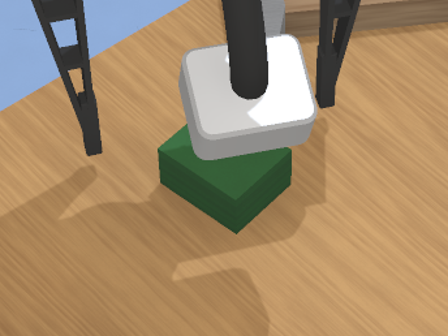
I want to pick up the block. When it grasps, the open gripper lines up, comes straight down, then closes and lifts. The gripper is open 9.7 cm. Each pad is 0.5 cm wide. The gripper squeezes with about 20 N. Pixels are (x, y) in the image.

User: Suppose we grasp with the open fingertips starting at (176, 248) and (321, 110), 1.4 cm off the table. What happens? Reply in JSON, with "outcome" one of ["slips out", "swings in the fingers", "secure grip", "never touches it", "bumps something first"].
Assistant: {"outcome": "secure grip"}
